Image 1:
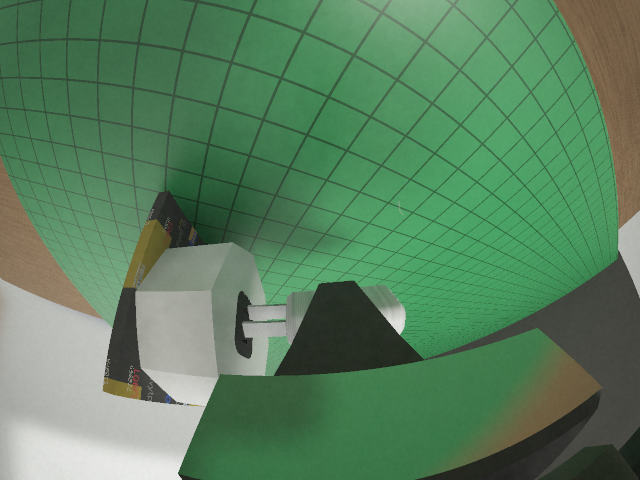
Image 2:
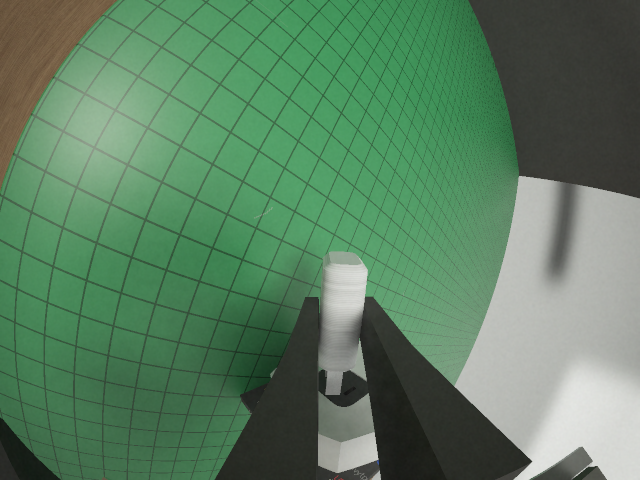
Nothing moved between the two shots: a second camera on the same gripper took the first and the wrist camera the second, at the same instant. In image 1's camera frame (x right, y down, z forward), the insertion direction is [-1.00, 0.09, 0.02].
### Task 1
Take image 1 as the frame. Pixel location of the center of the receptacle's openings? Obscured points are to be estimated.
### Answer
(245, 325)
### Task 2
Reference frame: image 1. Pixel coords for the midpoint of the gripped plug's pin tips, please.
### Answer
(245, 320)
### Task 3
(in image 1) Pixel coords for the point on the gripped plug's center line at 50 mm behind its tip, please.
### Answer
(370, 311)
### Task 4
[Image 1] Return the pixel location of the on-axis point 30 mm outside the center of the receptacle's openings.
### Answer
(317, 322)
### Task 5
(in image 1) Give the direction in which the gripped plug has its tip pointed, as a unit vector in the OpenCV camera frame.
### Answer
[-0.99, 0.06, -0.08]
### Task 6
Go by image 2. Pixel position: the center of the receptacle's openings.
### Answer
(340, 383)
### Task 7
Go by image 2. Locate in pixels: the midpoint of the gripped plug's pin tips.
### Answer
(331, 385)
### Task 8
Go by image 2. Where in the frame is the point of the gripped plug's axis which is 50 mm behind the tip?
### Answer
(342, 284)
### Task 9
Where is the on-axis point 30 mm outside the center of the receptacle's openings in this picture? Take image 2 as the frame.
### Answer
(343, 334)
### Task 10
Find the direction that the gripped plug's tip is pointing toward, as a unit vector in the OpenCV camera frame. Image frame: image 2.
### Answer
[-0.06, 0.99, 0.16]
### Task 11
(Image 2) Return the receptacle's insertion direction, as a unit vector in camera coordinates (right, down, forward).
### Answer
[0.00, 0.97, 0.25]
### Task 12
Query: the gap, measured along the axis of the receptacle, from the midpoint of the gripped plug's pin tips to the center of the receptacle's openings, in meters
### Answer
0.0018 m
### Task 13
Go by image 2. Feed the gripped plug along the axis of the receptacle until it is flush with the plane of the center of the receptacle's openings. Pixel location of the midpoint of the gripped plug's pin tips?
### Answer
(331, 388)
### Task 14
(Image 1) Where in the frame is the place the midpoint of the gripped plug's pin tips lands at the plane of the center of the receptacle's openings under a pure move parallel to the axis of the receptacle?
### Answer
(241, 320)
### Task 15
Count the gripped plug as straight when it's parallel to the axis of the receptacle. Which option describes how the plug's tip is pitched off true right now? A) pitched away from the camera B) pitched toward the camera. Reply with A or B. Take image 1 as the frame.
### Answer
B
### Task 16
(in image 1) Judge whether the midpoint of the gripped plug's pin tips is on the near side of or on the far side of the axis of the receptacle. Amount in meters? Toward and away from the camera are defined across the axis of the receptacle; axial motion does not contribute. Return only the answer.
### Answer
near side, 0.0044 m
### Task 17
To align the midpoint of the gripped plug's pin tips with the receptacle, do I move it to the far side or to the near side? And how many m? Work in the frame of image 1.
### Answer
far side, 0.0044 m
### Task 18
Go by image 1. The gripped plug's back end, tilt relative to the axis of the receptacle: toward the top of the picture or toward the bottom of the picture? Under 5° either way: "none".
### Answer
none
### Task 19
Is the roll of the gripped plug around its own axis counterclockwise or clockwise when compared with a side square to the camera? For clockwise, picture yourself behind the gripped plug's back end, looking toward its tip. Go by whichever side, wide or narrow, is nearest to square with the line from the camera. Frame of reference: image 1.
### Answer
counterclockwise
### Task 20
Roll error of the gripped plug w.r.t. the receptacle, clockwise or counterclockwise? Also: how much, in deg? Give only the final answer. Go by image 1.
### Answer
clockwise, 40°
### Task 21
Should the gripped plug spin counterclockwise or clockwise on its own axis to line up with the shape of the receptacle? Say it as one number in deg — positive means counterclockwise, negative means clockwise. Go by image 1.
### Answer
40
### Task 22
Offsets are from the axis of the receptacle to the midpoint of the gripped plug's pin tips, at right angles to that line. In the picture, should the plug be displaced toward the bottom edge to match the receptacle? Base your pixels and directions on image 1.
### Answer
Yes
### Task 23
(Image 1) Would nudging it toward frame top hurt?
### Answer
Yes
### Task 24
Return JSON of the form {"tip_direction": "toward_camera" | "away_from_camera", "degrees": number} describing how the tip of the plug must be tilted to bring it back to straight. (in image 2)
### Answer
{"tip_direction": "away_from_camera", "degrees": 6}
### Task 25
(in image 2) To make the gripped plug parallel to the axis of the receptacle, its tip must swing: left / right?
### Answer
right
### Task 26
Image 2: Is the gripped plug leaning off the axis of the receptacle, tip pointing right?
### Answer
no
